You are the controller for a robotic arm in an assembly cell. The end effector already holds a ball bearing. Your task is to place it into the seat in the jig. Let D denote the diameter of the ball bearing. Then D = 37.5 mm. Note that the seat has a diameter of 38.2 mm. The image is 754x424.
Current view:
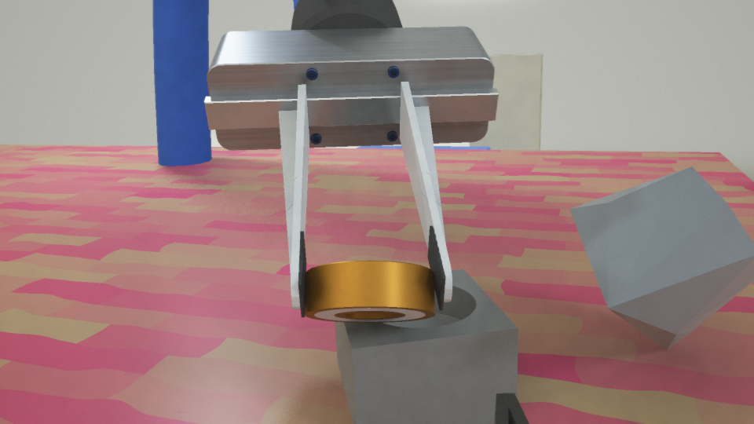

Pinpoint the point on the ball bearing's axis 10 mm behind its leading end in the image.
[369, 281]
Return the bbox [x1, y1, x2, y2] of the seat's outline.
[363, 282, 476, 327]
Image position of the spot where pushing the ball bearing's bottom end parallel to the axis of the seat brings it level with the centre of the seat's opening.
[371, 347]
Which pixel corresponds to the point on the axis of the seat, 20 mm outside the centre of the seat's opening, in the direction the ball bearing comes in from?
[417, 246]
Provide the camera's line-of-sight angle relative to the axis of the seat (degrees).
66°
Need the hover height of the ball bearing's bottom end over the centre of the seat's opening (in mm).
10.0 mm
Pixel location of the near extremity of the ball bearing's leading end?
[367, 306]
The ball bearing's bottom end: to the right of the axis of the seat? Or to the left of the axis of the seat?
left
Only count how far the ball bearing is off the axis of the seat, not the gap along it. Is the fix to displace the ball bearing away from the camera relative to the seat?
Yes
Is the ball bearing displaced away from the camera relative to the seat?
No
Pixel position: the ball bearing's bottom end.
[369, 315]
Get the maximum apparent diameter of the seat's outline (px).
113 px
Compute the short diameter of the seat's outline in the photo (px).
46 px
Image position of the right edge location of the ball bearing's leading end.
[435, 314]
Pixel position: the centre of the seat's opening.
[419, 302]
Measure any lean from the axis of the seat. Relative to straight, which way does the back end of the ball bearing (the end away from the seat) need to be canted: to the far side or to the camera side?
Camera side
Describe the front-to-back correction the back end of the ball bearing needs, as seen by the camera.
Leaning toward the camera
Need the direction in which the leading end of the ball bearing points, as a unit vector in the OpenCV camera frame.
[0.00, 0.96, -0.29]
